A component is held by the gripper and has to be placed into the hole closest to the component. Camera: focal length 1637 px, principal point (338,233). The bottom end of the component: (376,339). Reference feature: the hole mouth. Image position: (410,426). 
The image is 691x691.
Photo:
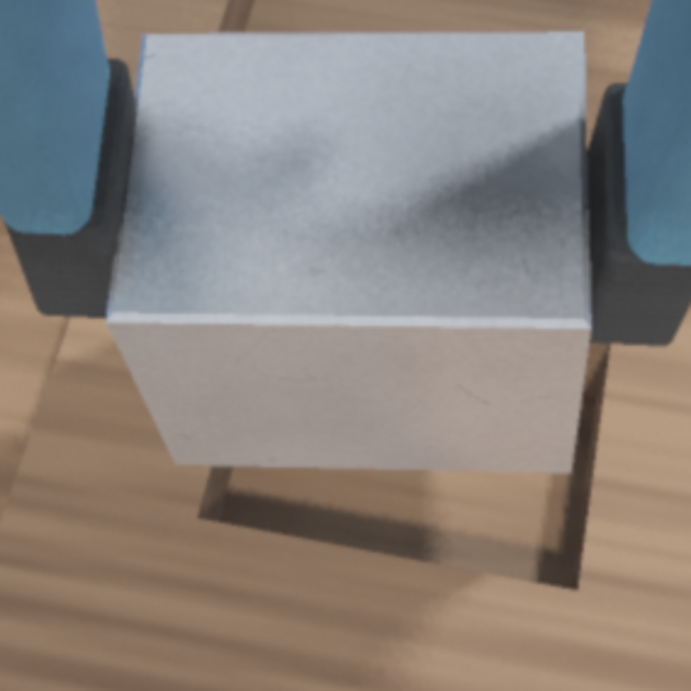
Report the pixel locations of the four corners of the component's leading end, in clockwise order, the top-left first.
(206,222), (560,224), (564,469), (182,461)
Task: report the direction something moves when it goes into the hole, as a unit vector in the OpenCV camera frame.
[0.01, 0.55, 0.83]
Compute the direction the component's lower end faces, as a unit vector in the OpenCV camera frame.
[0.08, 0.46, 0.88]
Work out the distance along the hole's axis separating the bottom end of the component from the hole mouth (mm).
21 mm
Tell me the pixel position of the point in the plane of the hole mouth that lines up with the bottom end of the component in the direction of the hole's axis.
(375,430)
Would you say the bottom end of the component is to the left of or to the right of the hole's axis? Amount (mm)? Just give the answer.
Left, 4 mm
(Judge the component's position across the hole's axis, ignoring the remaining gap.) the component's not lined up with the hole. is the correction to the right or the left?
to the right
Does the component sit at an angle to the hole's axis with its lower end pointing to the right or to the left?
Right
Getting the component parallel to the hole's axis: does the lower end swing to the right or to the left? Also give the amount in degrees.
Left, 4 deg
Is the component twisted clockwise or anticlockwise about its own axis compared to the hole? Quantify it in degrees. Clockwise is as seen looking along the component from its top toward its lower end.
Anticlockwise, 9 deg
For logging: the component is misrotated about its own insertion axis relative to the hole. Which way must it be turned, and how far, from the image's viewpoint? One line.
clockwise 9 degrees
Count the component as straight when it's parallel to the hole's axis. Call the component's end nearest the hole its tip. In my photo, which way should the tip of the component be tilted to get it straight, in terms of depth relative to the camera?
Toward the camera
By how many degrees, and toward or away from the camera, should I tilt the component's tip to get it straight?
6 degrees, toward the camera.
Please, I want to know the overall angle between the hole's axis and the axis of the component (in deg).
7 deg
